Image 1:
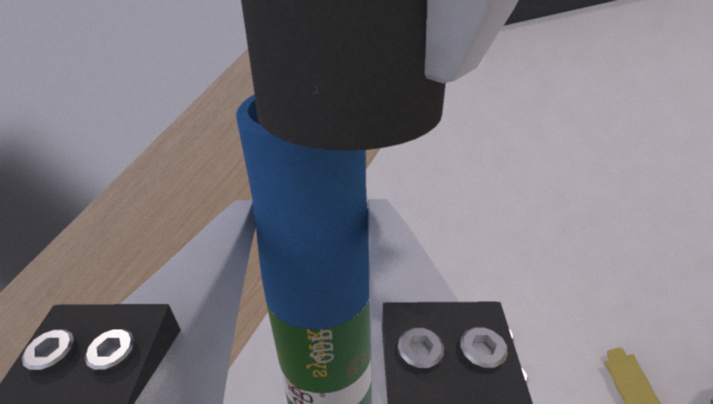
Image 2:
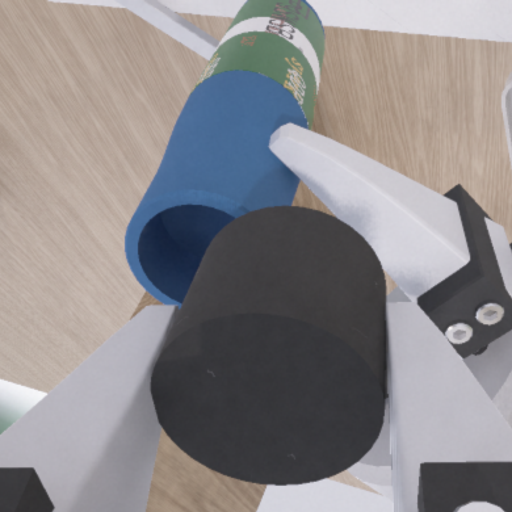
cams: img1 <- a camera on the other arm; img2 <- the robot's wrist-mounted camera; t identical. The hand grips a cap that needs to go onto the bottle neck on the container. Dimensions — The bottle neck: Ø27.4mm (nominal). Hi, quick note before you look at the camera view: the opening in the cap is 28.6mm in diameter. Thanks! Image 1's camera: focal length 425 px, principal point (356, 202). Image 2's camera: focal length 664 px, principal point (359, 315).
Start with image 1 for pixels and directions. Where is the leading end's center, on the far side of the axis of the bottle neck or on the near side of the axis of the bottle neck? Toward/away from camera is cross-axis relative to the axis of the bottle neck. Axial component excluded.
Near side
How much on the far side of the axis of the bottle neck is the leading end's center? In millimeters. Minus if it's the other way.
-14.3
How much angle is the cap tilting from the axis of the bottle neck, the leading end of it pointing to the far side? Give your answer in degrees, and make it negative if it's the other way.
-3
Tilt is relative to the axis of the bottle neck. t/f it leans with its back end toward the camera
false
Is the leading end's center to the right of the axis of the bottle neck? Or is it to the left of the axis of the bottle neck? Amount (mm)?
Right, 9.4 mm
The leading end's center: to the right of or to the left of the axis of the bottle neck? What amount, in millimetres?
Right, 9.4 mm
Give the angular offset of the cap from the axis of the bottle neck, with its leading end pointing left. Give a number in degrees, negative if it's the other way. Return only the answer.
1
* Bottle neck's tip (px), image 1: (301, 105)
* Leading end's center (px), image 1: (350, 110)
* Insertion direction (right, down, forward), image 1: [0.02, 0.80, 0.60]
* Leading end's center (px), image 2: (293, 288)
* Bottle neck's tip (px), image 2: (201, 259)
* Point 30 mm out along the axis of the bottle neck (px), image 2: (160, 375)
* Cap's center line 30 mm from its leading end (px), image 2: (267, 407)
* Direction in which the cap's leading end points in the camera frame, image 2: [0.04, -0.58, 0.81]
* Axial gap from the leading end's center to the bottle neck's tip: 4.9 mm
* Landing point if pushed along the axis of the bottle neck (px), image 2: (296, 273)
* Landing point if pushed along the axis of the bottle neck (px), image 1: (350, 134)
